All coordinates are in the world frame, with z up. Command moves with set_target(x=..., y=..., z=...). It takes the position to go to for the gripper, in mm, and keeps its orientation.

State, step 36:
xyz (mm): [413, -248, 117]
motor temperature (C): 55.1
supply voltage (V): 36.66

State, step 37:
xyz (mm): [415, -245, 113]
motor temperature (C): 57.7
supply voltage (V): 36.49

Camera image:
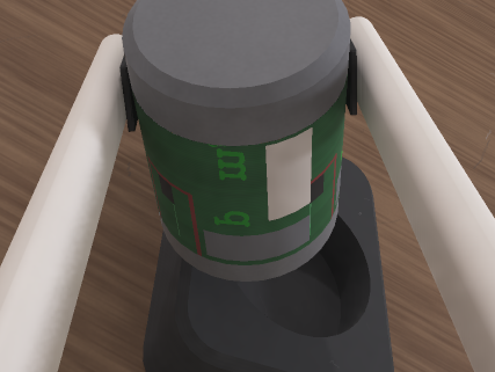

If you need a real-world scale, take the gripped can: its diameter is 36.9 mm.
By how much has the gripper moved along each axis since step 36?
[2, 3, -4]

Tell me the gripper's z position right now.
113

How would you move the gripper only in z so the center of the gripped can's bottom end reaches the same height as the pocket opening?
set_target(x=415, y=-245, z=99)
